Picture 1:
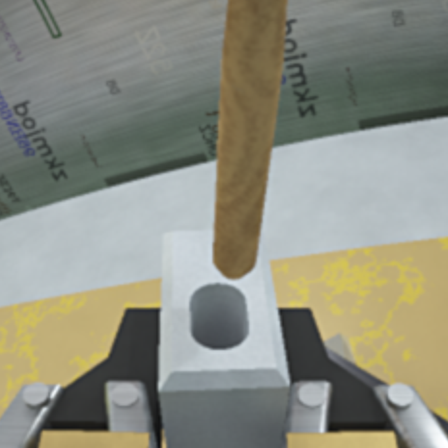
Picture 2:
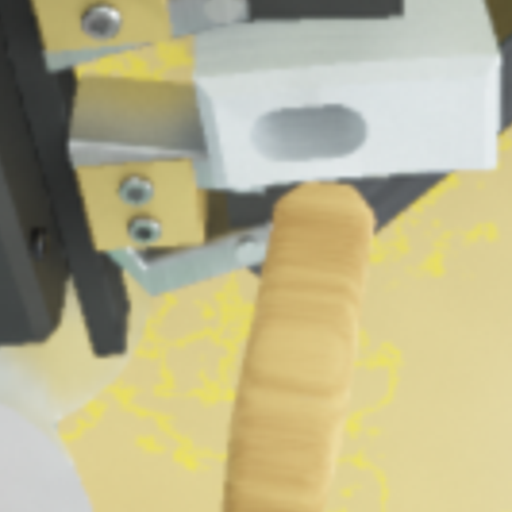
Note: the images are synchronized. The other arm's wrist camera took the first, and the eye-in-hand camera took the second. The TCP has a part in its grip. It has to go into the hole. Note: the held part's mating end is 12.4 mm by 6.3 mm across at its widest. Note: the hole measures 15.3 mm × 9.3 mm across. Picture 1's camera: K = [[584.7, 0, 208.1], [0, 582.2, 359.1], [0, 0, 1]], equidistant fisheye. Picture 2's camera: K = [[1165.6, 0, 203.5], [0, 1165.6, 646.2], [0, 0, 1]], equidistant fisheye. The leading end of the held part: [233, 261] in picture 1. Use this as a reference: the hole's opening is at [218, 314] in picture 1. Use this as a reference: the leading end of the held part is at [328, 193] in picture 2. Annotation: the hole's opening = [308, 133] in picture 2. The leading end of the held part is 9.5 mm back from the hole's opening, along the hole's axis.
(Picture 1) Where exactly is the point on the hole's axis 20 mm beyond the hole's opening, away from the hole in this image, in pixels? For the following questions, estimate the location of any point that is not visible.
[218, 210]
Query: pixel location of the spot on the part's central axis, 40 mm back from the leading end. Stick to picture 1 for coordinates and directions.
[255, 16]
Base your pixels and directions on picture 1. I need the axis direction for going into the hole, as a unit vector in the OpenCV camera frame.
[0.01, 0.66, 0.75]
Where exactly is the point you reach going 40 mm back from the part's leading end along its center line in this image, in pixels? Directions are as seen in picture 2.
[281, 456]
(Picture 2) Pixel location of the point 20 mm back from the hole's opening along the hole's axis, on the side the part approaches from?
[317, 238]
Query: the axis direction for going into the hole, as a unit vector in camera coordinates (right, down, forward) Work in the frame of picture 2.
[0.01, -0.90, 0.44]
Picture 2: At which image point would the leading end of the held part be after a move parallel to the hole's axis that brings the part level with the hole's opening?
[324, 146]
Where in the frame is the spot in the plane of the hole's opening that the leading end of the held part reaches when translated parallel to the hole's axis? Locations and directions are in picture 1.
[232, 306]
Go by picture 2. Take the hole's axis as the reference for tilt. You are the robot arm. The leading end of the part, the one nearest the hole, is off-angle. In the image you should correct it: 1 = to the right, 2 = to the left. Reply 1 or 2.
2
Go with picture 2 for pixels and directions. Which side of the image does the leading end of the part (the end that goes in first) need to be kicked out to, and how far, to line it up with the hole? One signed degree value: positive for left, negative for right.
10°
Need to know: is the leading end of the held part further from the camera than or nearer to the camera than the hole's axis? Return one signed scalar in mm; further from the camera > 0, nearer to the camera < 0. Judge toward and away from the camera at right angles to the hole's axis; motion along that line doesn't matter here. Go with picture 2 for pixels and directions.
2
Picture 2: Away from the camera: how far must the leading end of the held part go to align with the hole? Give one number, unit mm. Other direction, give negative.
-2
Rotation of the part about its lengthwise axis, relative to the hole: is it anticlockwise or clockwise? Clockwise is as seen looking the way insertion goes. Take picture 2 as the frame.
Clockwise
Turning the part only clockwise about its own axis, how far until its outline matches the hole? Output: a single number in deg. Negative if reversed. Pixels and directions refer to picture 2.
-6
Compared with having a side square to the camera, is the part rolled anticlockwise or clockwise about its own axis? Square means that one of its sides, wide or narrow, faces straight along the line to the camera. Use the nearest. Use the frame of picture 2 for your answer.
Anticlockwise
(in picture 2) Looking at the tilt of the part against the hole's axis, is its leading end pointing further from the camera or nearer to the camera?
Nearer
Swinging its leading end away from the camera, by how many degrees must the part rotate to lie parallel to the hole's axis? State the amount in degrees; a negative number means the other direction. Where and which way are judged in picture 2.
2
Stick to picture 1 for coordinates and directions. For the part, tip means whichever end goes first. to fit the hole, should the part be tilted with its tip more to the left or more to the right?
right
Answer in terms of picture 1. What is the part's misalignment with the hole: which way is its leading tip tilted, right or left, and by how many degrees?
Left, 2 degrees
